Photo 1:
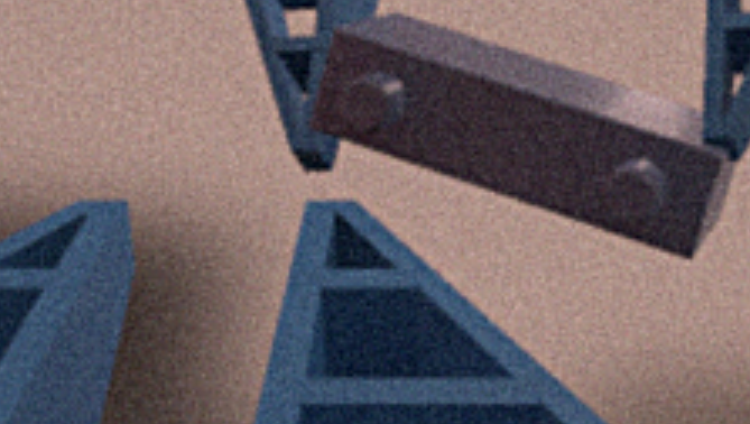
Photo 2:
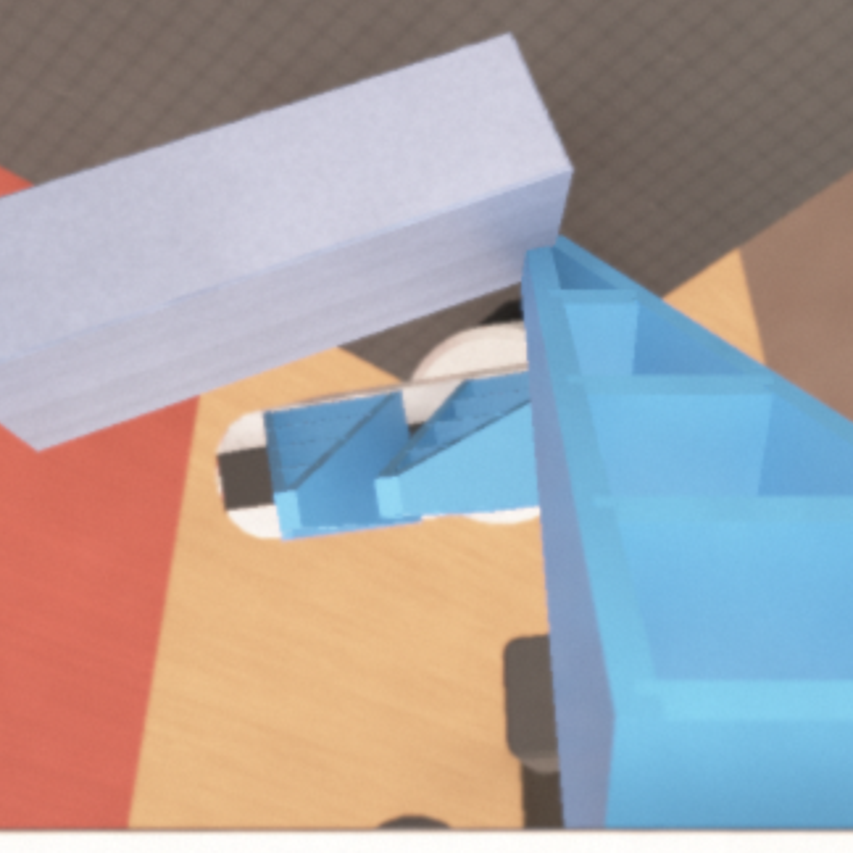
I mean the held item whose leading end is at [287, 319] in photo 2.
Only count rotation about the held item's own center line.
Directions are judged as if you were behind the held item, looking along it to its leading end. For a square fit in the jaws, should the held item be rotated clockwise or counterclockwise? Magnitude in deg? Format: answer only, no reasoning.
Clockwise, 20°

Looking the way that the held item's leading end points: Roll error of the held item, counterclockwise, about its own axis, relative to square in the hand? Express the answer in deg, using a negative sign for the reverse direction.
20

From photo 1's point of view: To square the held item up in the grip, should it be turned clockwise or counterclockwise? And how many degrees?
Counterclockwise, 20°
